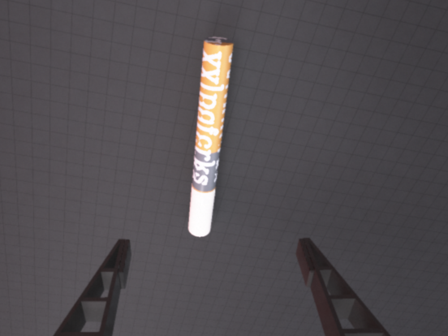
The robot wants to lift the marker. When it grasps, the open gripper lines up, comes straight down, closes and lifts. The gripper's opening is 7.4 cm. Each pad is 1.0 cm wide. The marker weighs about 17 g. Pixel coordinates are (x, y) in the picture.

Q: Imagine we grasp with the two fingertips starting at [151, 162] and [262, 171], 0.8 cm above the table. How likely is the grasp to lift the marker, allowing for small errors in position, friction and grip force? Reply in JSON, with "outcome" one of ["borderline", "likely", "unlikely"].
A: {"outcome": "borderline"}
